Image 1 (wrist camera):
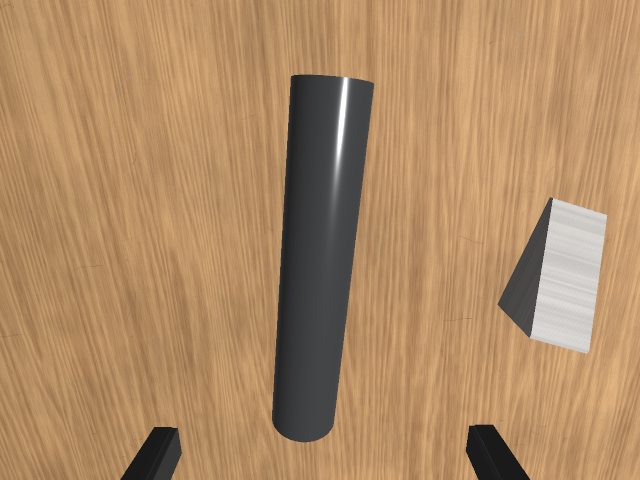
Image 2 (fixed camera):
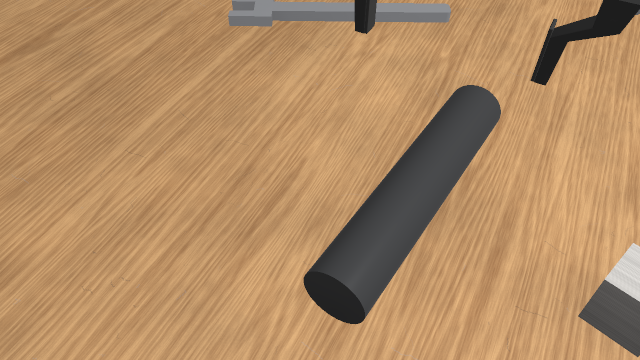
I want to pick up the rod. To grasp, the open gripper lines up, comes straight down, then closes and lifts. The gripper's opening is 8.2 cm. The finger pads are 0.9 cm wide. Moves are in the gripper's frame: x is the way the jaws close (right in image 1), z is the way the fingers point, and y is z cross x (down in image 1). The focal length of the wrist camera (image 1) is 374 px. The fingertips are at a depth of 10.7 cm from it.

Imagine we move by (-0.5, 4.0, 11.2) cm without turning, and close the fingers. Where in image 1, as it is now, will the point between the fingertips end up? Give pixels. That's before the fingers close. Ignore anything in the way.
(314, 340)

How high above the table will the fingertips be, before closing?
1.3 cm

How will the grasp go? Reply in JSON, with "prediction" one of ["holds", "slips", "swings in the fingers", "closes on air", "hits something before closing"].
{"prediction": "holds"}
